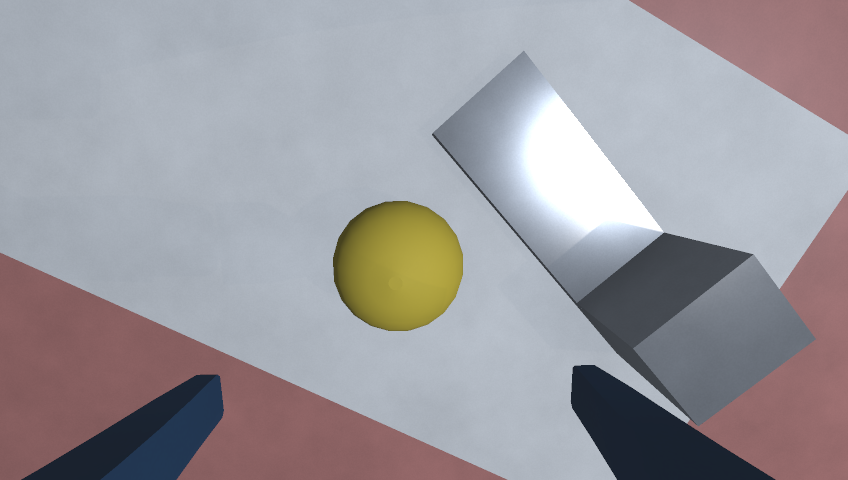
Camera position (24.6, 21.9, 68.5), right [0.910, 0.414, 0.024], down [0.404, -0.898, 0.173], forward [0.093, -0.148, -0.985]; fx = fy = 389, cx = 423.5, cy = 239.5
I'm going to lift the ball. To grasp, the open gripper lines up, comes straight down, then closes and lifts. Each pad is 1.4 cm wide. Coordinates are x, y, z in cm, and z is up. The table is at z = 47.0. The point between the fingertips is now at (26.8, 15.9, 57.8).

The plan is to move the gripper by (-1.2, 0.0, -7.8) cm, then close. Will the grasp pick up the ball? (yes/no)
yes

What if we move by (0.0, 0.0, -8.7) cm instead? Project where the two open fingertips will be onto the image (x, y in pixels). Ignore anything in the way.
(303, 299) and (505, 294)

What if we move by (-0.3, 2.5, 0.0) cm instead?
(240, 316) and (601, 308)

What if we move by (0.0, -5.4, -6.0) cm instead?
(245, 418) and (468, 412)
